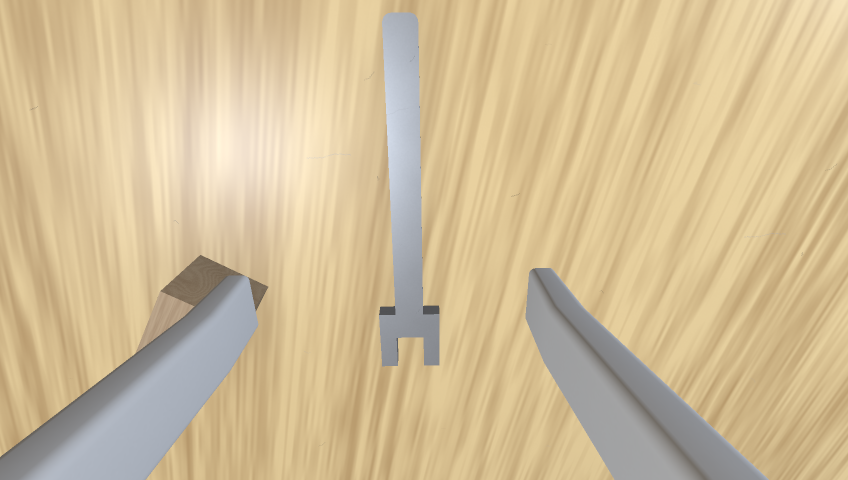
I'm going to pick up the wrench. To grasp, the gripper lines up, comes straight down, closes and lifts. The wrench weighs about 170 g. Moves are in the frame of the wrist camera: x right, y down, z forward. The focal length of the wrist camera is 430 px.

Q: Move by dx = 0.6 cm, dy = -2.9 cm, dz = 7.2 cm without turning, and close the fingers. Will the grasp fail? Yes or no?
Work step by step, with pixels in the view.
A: Open fingertips: (326, 218) and (503, 214)
Their height above the table: 0.4 cm
Way in: clear.
The fingers overlap it by 0.5 cm from their tips.
Width at the pads: 1.3 cm
Once gripped, the pads press on it head-on.
Weight: about 170 g
Center of mass: (407, 231), 0.7 cm horizontally from the middle of where it's gripped
The pads can hold that.
Answer: No

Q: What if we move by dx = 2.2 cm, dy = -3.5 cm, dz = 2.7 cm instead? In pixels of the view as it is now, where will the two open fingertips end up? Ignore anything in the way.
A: (344, 195) and (571, 190)

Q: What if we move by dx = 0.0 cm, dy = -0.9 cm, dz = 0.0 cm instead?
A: (253, 271) and (527, 264)

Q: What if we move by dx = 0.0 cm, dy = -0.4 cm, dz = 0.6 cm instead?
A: (261, 285) and (522, 279)

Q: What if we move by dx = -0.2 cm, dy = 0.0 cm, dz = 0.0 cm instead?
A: (247, 302) and (520, 295)
